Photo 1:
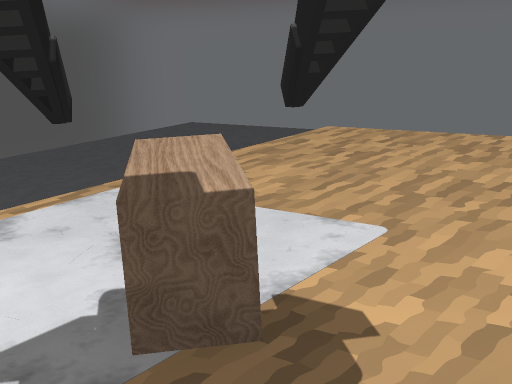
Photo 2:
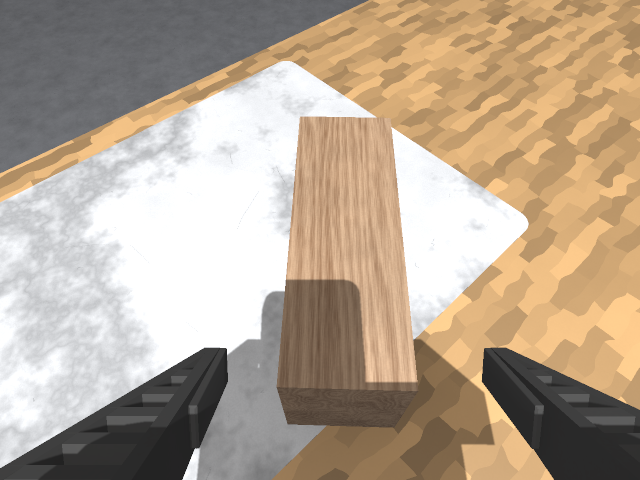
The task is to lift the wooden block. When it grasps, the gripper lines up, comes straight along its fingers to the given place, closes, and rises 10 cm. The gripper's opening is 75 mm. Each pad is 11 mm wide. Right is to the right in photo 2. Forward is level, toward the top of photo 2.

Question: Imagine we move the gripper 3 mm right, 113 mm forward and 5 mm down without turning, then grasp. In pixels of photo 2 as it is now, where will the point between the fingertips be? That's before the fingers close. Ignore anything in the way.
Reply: (348, 123)

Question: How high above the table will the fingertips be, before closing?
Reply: 92 mm

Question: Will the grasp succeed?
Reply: No.

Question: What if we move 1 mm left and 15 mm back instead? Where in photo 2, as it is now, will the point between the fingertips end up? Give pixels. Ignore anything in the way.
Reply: (354, 417)

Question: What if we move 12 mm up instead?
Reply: (357, 349)
